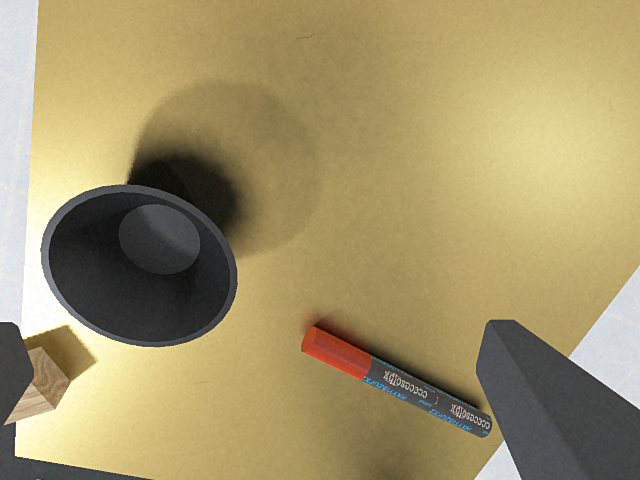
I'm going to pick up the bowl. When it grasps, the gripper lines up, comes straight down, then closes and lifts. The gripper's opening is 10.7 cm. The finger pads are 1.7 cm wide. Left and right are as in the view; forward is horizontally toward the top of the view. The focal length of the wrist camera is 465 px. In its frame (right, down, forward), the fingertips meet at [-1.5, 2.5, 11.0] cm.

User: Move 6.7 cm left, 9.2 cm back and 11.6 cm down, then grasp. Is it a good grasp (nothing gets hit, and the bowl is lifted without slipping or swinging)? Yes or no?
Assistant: No
